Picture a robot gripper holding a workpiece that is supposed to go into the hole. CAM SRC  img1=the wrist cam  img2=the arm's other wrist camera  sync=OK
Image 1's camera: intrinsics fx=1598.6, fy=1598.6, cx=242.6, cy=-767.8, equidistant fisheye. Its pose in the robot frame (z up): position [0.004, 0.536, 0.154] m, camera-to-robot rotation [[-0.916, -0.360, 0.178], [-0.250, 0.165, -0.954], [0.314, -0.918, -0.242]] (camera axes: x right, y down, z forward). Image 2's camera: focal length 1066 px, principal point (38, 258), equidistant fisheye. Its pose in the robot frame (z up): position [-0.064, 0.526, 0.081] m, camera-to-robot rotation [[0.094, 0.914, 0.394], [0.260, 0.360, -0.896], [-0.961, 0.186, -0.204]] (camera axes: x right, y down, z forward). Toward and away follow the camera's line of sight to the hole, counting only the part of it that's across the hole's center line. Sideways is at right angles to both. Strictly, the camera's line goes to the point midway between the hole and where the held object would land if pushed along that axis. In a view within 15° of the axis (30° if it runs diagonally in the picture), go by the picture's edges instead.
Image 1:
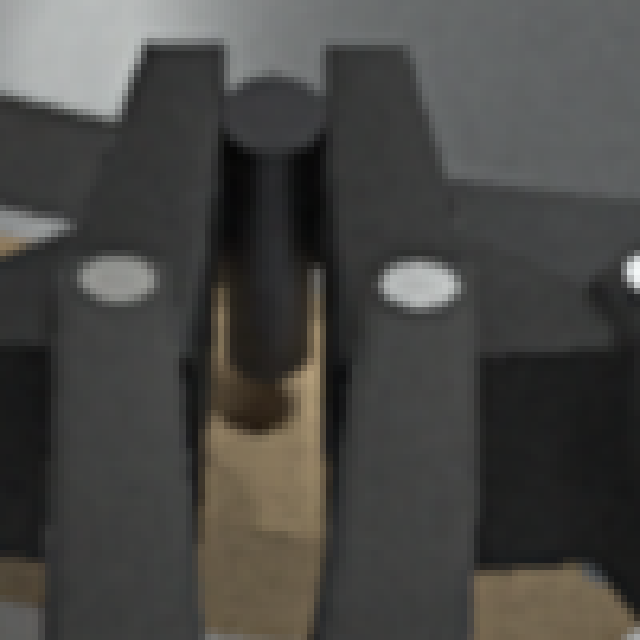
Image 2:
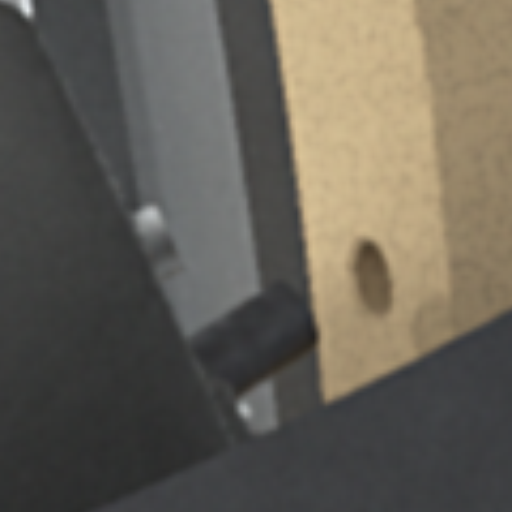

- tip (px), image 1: (268, 347)
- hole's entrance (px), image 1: (251, 396)
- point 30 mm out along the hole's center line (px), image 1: (366, 216)
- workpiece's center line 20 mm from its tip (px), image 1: (271, 225)
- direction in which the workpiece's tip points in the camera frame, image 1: [0.00, 0.95, 0.31]
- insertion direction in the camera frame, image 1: [-0.31, 0.92, 0.24]
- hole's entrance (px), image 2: (368, 280)
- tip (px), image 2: (295, 314)
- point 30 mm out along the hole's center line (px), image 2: (106, 339)
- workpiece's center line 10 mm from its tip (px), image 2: (219, 364)
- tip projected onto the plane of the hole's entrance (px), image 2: (373, 296)
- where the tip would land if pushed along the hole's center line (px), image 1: (235, 399)
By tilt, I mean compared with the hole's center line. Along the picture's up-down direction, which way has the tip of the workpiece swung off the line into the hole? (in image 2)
Upward
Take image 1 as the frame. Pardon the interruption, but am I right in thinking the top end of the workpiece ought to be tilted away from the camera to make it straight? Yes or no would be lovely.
Yes
